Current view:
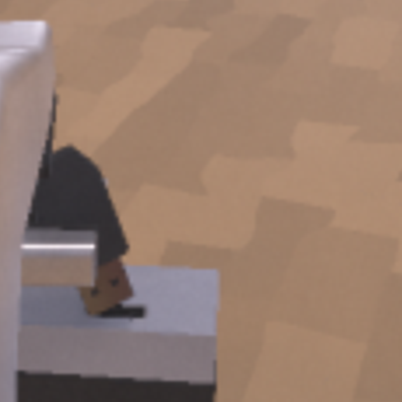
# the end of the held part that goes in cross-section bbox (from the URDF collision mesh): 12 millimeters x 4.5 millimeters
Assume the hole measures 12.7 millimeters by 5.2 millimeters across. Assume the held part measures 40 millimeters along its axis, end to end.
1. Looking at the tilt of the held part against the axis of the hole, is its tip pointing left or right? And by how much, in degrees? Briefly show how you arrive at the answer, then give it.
Tip at (110, 303)
30 mm back along its center line: (66, 194)
If it were straight, that would be at (111, 189)
The difference has a component of 44.9 px left
At about 4.43 px/mm, that's 44.9 / 4.43 = 10.1 mm
Its rear end leans asin(10.1 / 30) = 20° that way, so its tip points right
So: Right, 20 deg

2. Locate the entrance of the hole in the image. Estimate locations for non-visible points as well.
(118, 310)

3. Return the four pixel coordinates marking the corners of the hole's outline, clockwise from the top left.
(92, 303), (145, 306), (144, 318), (90, 314)

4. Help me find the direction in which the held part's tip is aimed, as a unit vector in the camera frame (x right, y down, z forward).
[0.34, 0.85, 0.41]

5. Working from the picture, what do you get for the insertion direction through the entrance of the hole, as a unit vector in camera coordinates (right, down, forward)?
[0.00, 0.88, 0.47]

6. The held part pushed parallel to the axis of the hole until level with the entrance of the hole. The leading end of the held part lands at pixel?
(109, 311)

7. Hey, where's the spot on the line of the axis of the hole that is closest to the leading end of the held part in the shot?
(118, 302)

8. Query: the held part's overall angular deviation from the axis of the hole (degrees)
20 deg
